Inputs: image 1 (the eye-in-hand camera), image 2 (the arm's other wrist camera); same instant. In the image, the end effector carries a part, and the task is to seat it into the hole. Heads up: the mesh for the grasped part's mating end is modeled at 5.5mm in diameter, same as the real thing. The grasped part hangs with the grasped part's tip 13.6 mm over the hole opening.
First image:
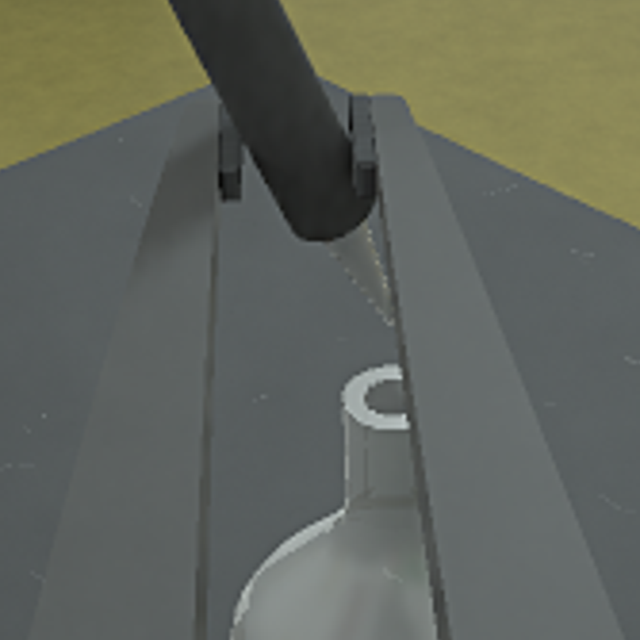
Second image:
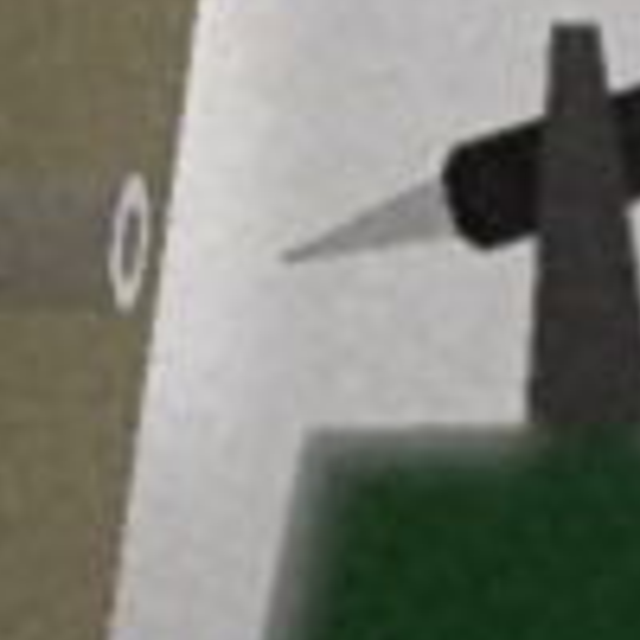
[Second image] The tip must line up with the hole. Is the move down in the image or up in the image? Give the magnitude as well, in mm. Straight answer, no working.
up, 1.5 mm
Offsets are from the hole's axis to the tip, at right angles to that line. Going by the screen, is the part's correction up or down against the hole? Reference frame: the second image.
The correction is up on the screen.
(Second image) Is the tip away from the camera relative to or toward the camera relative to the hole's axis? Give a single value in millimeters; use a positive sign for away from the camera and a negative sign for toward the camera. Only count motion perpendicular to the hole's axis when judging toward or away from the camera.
-2.5
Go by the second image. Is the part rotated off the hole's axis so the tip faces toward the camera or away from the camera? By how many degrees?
away, 14°
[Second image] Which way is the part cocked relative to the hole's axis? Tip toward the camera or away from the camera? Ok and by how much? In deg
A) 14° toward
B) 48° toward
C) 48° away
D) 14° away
D
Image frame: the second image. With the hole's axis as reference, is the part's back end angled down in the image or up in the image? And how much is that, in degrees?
up, 17°
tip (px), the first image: (393, 322)
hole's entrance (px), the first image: (392, 397)
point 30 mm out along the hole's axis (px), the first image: (391, 183)
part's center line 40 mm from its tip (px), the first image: (238, 29)
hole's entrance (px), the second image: (130, 242)
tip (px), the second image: (285, 259)
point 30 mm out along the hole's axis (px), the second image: (479, 238)
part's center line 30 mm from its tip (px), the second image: (614, 150)
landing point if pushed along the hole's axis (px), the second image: (121, 261)
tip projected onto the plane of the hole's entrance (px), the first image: (394, 413)
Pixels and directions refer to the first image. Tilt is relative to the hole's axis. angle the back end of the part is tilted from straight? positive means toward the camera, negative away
+4°
